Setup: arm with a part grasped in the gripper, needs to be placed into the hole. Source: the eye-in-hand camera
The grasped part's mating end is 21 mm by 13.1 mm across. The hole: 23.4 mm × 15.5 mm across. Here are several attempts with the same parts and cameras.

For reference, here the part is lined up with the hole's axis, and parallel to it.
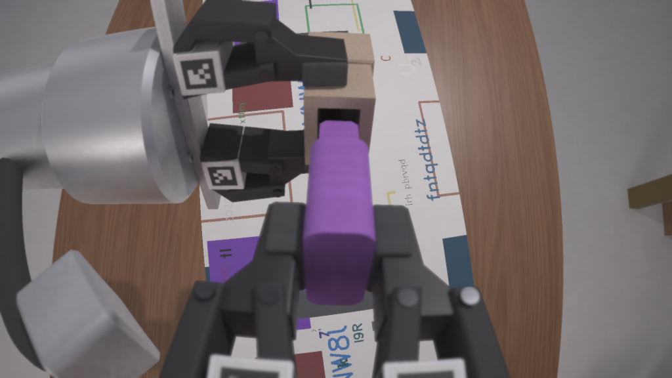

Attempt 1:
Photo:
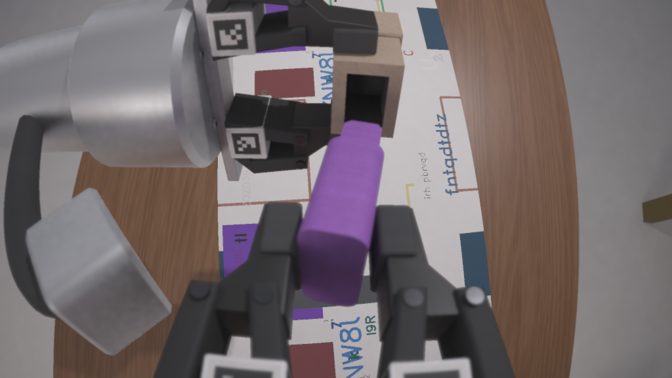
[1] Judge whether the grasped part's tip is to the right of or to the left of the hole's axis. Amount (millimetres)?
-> left, 1 mm
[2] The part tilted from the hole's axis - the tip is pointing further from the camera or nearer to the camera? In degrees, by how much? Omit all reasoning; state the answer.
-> nearer, 0.8°
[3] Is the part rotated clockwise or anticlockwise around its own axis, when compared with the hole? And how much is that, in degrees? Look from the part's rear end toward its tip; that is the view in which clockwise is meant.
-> 0.0°
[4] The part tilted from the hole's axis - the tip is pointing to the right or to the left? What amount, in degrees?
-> right, 7.8°
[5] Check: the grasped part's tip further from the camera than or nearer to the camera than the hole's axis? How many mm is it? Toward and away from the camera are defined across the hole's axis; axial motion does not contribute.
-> further, 9 mm
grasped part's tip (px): (363, 138)
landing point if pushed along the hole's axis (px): (363, 121)

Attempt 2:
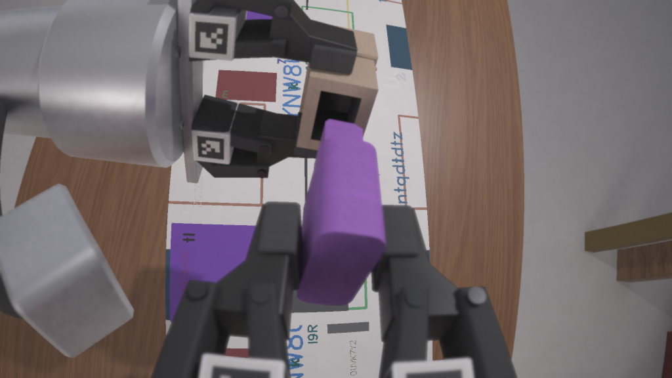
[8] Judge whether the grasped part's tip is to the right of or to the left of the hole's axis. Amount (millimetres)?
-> right, 1 mm
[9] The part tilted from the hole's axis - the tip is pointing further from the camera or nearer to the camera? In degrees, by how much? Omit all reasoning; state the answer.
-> nearer, 2.1°
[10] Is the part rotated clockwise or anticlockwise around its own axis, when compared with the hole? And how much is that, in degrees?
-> clockwise, 1.4°
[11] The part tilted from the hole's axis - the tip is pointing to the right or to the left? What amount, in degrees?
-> left, 1.1°
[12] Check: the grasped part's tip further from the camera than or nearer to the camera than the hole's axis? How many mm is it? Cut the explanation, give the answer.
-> further, 3 mm
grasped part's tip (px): (337, 137)
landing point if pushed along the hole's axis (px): (337, 125)

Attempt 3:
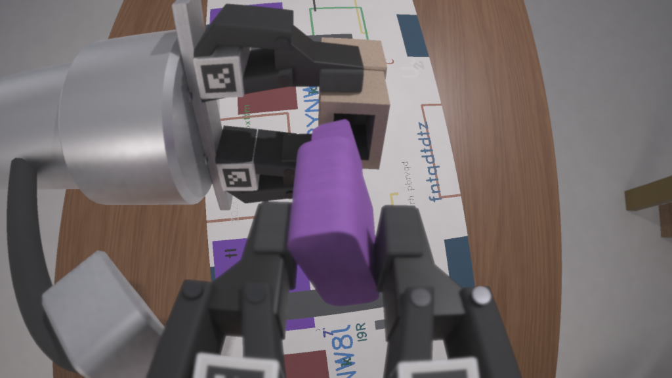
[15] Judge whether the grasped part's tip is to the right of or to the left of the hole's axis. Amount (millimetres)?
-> left, 5 mm
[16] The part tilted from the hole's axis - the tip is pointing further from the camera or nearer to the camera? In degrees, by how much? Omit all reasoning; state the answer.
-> further, 0.1°
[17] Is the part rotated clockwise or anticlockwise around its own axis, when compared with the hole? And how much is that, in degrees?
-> anticlockwise, 17.9°
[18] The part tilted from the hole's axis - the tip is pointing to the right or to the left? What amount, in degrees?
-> left, 0.1°
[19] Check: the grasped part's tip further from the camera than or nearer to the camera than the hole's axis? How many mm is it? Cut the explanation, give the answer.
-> nearer, 4 mm
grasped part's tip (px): (338, 137)
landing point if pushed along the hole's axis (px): (338, 129)
